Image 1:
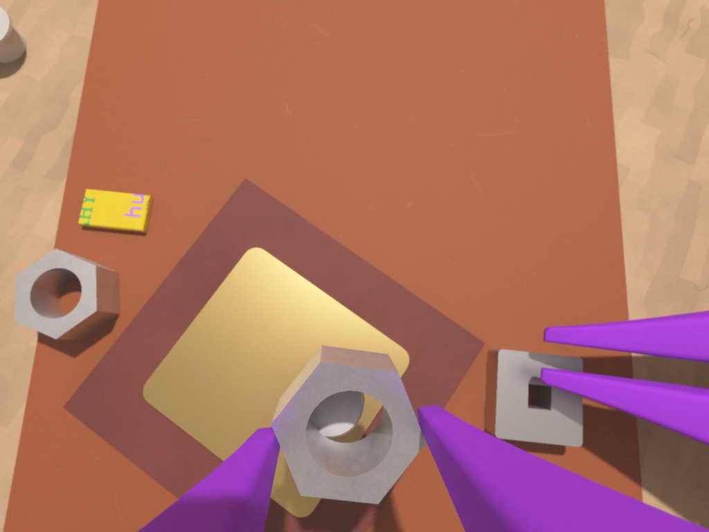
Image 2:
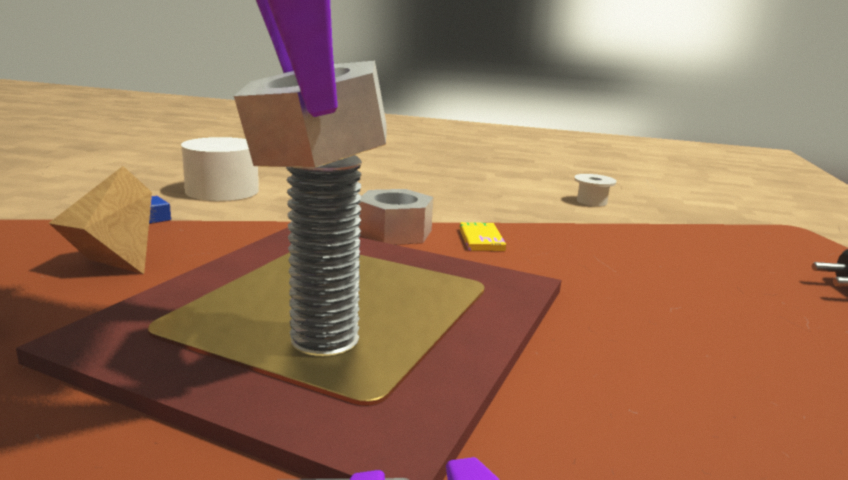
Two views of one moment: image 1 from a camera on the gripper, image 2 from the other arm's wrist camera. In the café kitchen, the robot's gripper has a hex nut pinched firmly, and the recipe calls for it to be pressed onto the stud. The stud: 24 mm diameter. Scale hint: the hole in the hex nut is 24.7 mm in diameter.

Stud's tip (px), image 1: (330, 403)
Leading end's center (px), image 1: (346, 406)
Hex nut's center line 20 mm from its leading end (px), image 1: (349, 433)
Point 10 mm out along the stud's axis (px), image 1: (328, 407)
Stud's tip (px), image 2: (324, 157)
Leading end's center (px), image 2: (323, 145)
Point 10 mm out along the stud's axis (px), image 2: (324, 125)
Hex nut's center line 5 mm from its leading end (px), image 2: (319, 129)
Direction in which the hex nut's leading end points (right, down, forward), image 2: [0.15, 0.90, 0.41]
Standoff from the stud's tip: 5 mm
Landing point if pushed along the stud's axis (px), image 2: (323, 161)
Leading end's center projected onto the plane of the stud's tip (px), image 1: (346, 404)
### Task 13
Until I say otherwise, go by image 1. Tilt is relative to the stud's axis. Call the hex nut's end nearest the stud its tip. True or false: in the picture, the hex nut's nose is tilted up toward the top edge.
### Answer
True
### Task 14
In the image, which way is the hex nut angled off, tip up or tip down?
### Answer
Tip up
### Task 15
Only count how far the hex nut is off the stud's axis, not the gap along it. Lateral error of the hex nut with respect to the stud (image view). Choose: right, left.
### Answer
Right
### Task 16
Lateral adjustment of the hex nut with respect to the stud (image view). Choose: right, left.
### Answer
Left
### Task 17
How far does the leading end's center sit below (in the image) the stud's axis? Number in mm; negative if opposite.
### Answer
0
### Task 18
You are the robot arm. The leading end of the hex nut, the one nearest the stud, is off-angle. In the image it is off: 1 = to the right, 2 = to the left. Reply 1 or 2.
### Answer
2
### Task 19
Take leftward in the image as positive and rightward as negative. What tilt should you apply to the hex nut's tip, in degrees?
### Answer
-3°
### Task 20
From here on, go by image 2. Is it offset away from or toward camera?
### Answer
Toward
